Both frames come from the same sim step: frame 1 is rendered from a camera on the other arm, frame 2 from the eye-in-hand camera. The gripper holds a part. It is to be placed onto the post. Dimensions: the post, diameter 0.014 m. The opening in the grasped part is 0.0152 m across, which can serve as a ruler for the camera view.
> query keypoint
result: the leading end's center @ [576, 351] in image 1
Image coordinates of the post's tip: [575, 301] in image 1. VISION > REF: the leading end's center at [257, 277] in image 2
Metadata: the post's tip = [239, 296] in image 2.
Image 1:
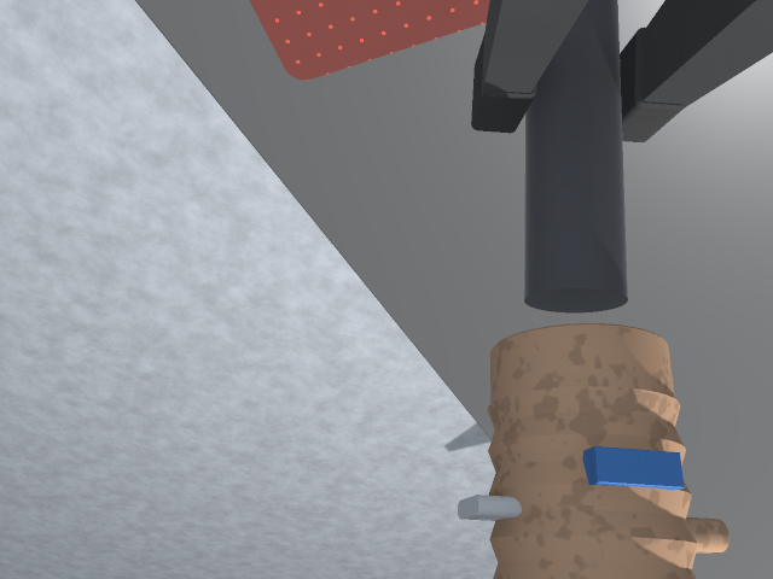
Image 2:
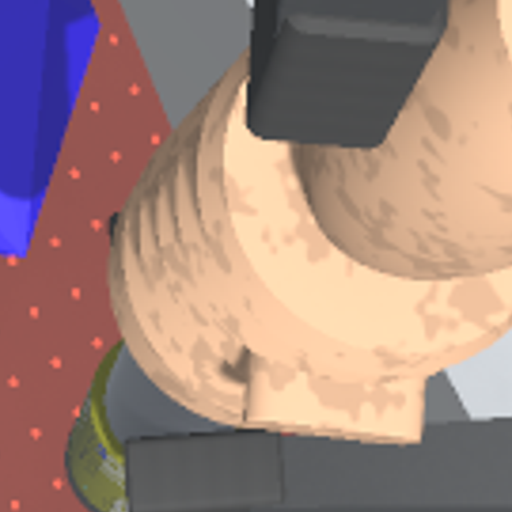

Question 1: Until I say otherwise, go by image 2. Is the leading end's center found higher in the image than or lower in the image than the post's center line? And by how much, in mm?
0 mm
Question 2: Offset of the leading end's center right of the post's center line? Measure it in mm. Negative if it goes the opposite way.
0
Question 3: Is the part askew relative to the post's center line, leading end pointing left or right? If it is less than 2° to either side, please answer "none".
left
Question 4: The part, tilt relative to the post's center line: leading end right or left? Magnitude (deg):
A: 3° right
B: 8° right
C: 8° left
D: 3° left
C
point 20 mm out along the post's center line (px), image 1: [577, 446]
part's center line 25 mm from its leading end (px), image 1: [590, 544]
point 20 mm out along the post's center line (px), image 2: [275, 240]
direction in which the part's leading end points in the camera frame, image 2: [-0.16, 0.04, 0.99]
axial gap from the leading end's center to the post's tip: 7 mm
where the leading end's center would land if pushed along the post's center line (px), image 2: [244, 296]
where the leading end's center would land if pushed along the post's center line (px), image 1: [575, 300]
